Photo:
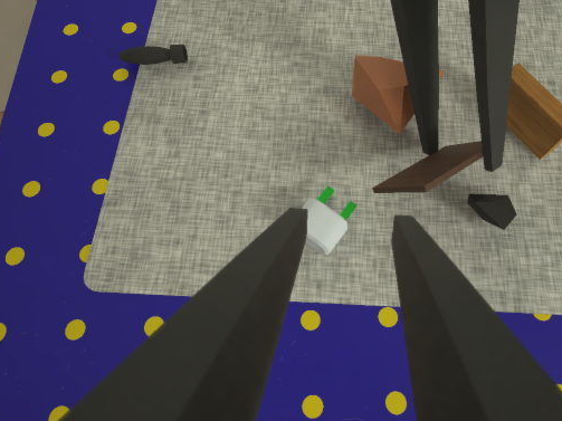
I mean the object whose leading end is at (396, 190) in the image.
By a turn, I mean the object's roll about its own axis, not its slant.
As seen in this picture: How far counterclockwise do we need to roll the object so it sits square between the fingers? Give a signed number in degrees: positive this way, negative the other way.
-18.3
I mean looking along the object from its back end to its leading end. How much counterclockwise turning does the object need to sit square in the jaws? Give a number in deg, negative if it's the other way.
18.3
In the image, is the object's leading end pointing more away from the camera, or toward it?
Toward
